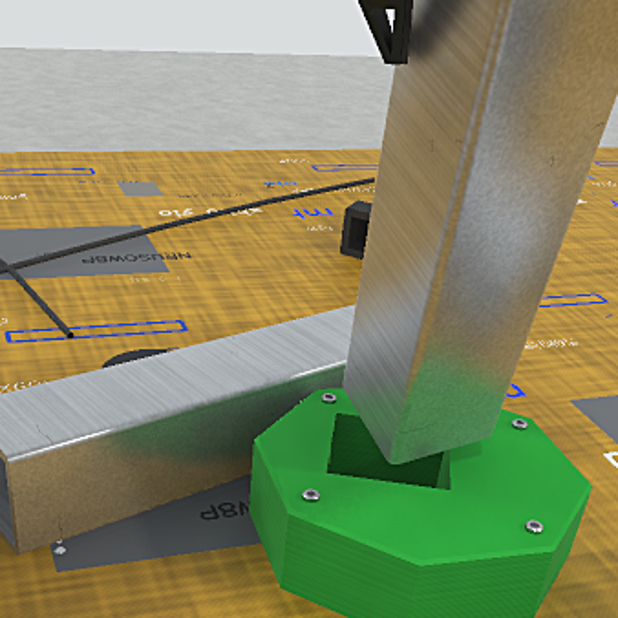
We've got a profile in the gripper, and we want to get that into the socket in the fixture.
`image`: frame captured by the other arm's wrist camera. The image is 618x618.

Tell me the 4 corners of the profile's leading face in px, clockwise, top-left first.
[339, 382], [440, 356], [495, 435], [390, 466]

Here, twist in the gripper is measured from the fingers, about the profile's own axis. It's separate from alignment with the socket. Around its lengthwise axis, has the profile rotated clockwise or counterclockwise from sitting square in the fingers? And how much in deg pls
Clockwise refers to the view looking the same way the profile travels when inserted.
Counterclockwise, 31°

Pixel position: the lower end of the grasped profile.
[416, 408]

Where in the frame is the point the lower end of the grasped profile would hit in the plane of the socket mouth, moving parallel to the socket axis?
[409, 447]

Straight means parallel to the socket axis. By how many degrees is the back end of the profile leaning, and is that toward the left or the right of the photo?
2°, toward the right.

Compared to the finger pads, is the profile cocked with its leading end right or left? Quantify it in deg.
Left, 4°

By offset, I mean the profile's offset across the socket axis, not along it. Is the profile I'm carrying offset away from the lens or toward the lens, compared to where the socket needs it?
It's offset away from the lens.

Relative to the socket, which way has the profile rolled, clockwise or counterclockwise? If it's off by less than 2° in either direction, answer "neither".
Counterclockwise

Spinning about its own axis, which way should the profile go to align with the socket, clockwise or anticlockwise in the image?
It should go clockwise.

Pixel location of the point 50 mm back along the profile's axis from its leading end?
[459, 246]

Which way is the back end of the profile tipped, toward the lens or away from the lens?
Toward the lens

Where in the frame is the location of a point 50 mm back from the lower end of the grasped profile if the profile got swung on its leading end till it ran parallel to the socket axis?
[454, 211]

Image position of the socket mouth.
[390, 449]

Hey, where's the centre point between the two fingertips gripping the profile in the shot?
[515, 62]

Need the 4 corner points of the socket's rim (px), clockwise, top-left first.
[336, 412], [449, 428], [450, 490], [326, 473]
